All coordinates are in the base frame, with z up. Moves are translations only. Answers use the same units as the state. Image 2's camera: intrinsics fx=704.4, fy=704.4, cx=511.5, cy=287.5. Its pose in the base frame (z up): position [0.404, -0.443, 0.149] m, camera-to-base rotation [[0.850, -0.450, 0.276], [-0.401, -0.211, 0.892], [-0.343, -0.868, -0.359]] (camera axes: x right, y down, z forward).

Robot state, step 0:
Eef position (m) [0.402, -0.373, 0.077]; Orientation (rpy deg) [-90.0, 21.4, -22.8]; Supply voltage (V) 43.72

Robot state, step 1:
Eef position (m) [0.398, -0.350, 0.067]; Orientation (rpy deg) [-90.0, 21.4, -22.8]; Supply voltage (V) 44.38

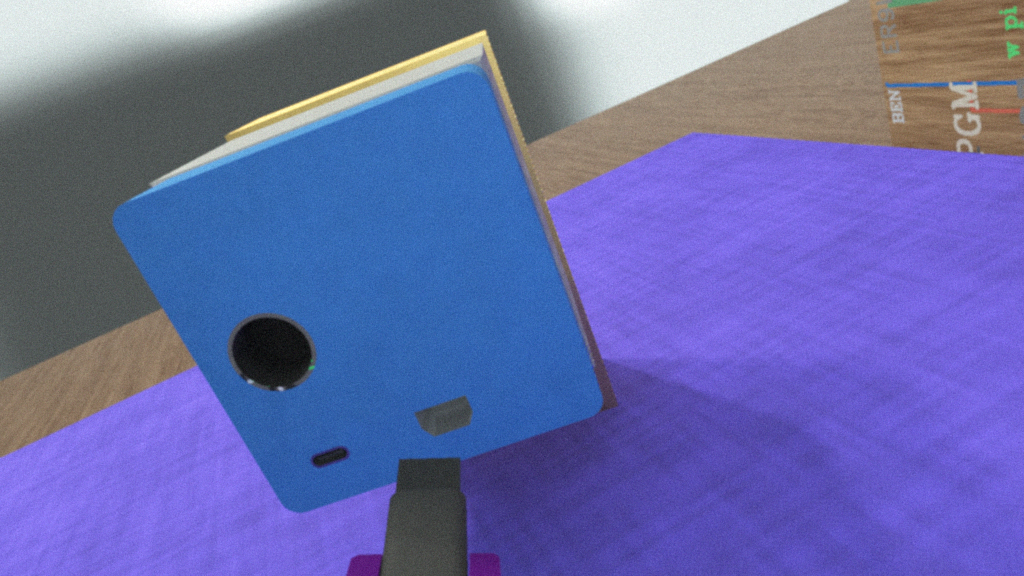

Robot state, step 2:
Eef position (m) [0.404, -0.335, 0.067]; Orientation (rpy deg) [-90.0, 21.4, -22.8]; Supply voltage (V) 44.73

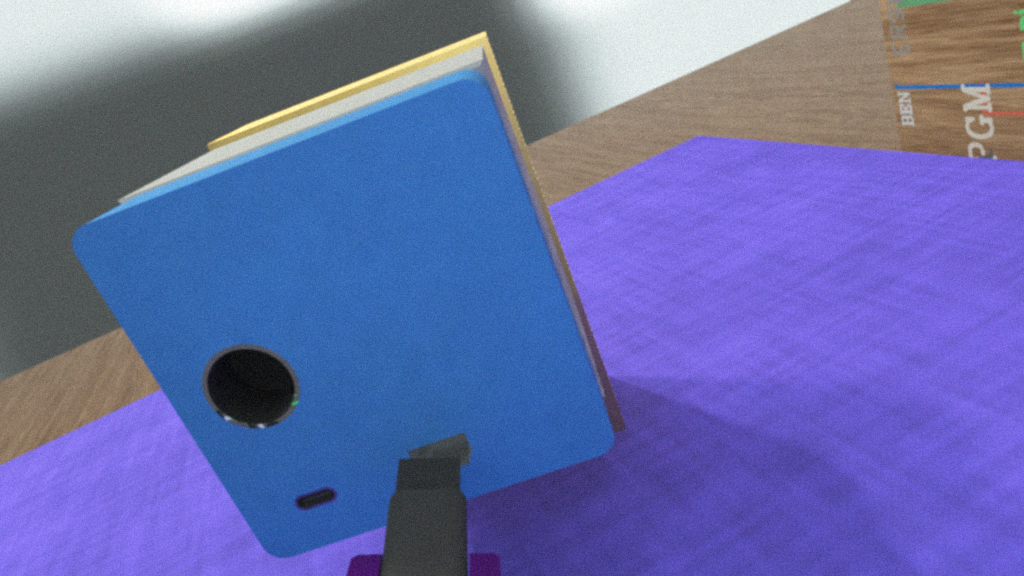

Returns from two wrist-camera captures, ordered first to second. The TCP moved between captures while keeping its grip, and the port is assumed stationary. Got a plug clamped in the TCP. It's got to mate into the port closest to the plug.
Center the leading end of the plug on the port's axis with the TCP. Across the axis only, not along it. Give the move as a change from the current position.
[0.002, -0.001, 0.000]
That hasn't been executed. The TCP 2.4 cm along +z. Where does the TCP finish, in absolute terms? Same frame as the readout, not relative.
[0.404, -0.335, 0.091]
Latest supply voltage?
44.73 V
